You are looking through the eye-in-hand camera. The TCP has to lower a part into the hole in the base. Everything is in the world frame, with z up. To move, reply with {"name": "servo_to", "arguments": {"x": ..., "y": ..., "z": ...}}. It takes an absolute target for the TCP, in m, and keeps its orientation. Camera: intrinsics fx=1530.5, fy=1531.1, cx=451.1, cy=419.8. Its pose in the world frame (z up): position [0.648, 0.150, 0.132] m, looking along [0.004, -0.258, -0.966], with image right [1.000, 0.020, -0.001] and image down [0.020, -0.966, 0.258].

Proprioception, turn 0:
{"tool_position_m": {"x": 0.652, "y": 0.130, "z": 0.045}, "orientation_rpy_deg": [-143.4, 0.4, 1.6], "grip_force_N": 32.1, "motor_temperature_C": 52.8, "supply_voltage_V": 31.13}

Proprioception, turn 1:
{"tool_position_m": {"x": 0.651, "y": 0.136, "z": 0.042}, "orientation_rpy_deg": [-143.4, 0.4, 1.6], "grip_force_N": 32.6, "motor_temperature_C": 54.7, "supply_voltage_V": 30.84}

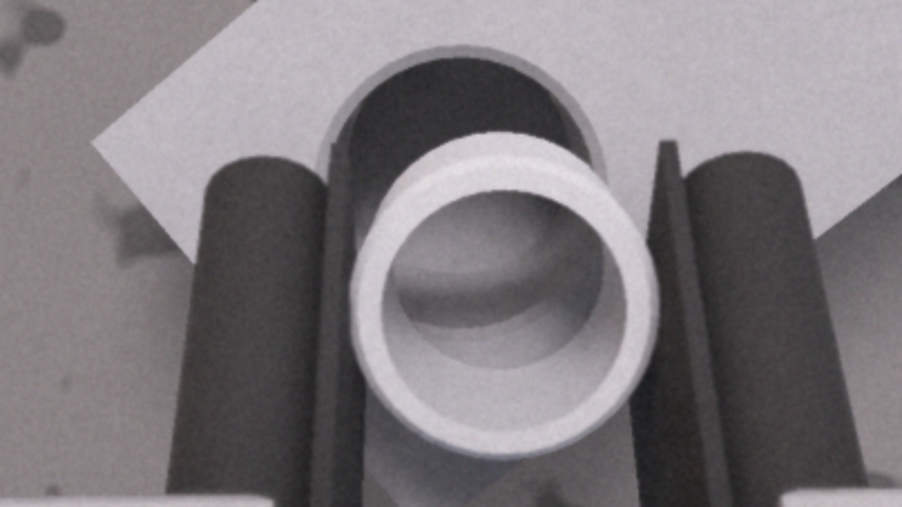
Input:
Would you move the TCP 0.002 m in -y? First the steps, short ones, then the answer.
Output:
Now at {"x": 0.651, "y": 0.136, "z": 0.042}
Move by {"x": 0.000, "y": -0.002, "z": 0.000}
x: 0.651 + 0.000 = 0.651
y: 0.136 - 0.002 = 0.134
z: 0.042 + 0.000 = 0.042
Answer: {"name": "servo_to", "arguments": {"x": 0.651, "y": 0.134, "z": 0.042}}
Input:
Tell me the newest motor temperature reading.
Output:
54.7 C
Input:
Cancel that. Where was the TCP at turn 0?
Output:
{"x": 0.652, "y": 0.130, "z": 0.045}
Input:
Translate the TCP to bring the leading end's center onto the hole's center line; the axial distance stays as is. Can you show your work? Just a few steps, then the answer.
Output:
Now at {"x": 0.651, "y": 0.136, "z": 0.042}
Move by {"x": -0.002, "y": 0.004, "z": 0.000}
x: 0.651 - 0.002 = 0.649
y: 0.136 + 0.004 = 0.140
z: 0.042 + 0.000 = 0.042
Answer: {"name": "servo_to", "arguments": {"x": 0.649, "y": 0.140, "z": 0.042}}
